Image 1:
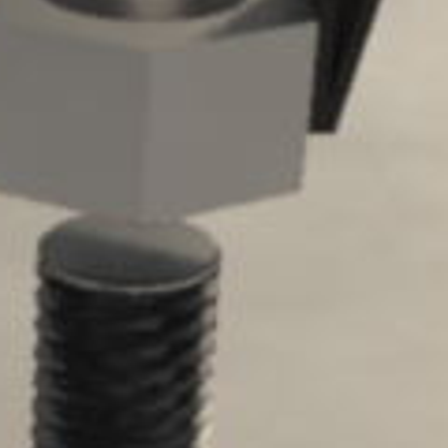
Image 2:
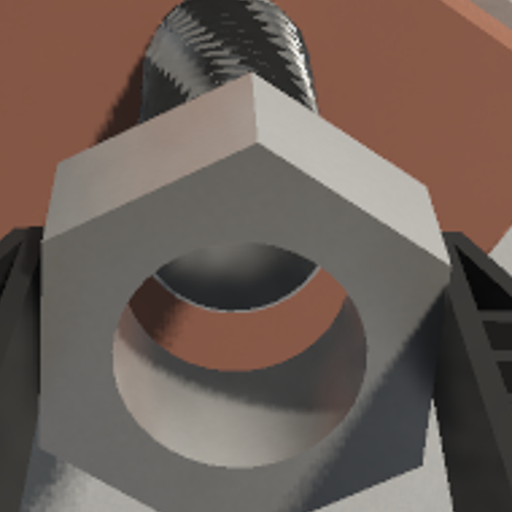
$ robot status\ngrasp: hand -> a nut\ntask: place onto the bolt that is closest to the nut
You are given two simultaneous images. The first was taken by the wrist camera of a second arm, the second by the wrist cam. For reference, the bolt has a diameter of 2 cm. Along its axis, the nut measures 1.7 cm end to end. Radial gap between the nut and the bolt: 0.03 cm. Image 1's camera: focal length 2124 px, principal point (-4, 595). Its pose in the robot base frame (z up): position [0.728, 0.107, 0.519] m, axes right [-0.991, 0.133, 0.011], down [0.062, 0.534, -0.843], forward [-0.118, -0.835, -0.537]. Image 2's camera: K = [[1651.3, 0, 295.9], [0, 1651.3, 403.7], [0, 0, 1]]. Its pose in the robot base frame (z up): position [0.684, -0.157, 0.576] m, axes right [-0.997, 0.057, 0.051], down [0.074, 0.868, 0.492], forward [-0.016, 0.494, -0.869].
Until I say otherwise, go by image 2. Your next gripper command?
It's lined up and straight, so push it straight on.
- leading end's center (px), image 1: (133, 156)
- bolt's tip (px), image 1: (129, 244)
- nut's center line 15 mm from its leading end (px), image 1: (140, 9)
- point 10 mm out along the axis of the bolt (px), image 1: (133, 152)
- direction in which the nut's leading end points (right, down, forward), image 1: [-0.01, 0.84, 0.54]
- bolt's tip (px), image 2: (234, 224)
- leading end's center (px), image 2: (236, 270)
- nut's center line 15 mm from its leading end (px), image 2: (239, 347)
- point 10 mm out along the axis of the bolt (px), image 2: (236, 269)
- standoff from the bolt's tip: 0.96 cm
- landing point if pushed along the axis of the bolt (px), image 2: (234, 227)
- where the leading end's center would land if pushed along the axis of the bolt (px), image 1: (129, 245)
